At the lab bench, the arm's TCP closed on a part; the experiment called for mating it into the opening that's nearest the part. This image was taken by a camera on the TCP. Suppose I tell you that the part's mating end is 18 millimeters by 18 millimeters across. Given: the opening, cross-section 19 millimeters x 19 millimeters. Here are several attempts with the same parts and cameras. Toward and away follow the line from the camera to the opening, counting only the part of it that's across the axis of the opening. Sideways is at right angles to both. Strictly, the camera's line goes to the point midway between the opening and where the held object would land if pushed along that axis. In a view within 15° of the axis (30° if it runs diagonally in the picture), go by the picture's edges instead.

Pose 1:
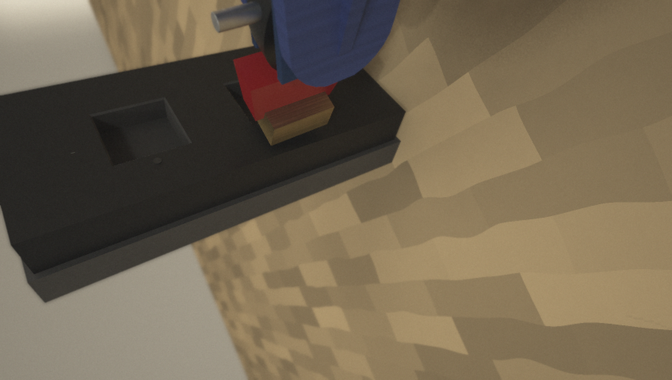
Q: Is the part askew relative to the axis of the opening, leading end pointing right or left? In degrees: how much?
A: 3° left

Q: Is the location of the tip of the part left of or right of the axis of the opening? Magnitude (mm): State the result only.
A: 5 mm right

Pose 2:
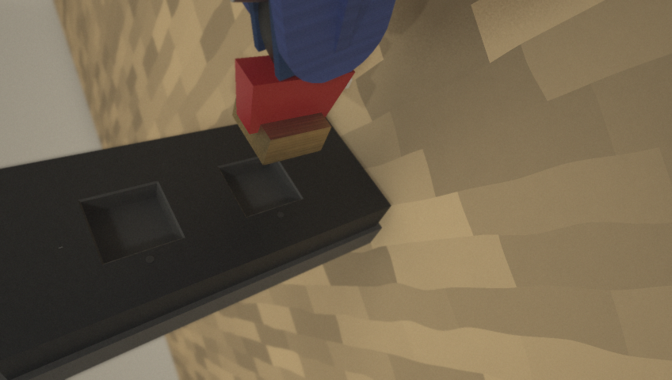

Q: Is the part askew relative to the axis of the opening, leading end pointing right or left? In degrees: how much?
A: 0°

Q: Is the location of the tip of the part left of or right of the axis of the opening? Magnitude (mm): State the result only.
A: 0 mm

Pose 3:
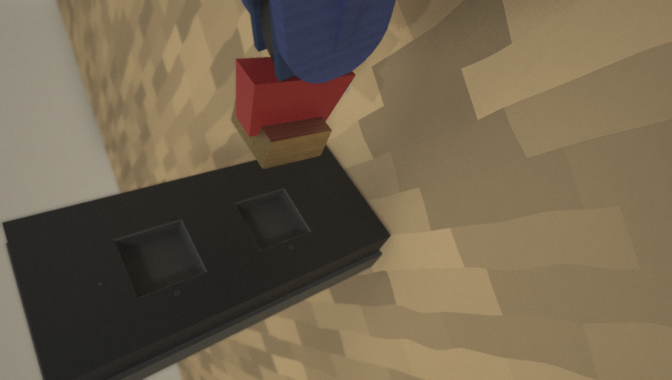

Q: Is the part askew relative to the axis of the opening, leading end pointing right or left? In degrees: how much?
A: 0°

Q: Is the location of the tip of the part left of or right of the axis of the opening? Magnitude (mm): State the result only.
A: 7 mm left

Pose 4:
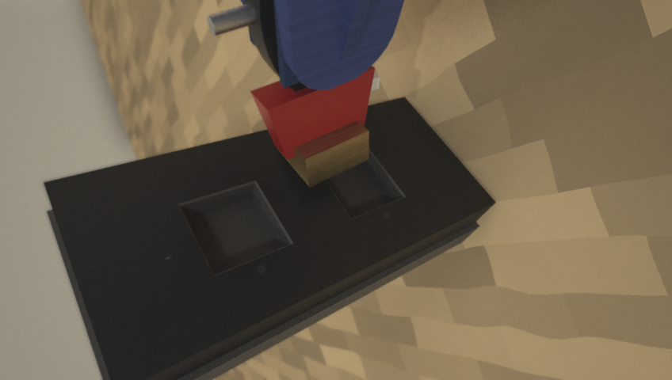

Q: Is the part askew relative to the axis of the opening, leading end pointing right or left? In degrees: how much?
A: 21° right

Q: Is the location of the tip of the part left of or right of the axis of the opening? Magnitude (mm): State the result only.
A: 12 mm left

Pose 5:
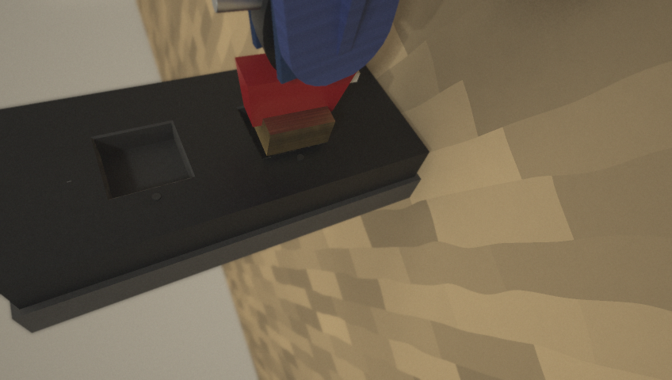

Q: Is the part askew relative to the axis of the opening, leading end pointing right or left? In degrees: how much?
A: 2° left

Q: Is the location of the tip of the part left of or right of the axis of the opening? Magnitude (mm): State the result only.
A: 1 mm right

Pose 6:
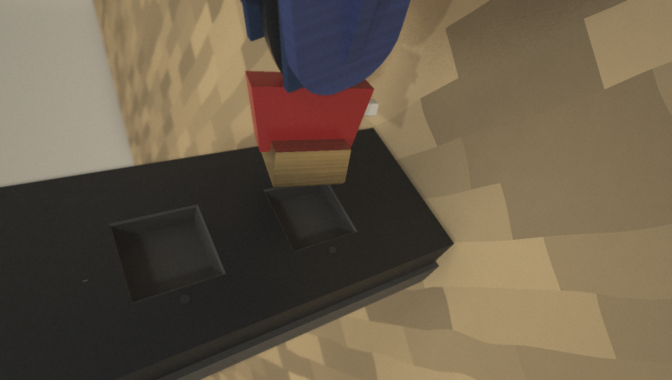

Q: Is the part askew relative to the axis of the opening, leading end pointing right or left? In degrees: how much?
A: 14° right

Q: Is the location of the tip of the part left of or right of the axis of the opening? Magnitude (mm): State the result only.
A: 7 mm left

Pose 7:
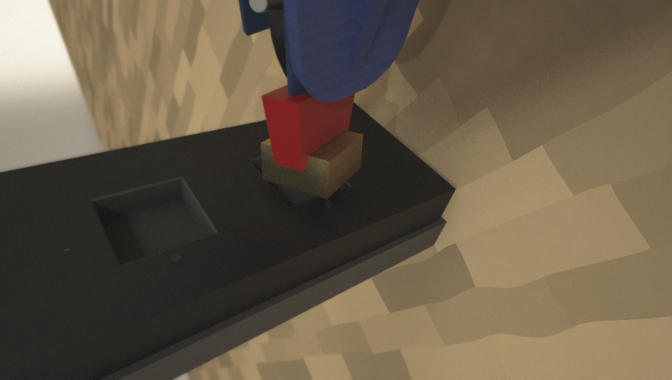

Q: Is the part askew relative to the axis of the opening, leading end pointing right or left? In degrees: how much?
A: 10° right

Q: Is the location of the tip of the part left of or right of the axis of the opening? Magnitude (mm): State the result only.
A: 3 mm right

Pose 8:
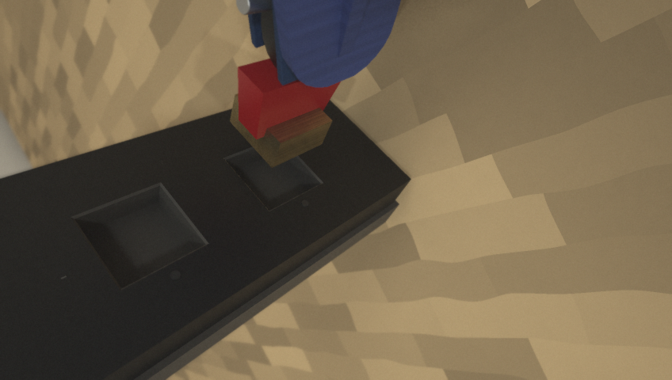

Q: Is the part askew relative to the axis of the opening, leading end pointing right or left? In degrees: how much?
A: 1° right

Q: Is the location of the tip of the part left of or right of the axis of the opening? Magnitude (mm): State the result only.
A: 3 mm left
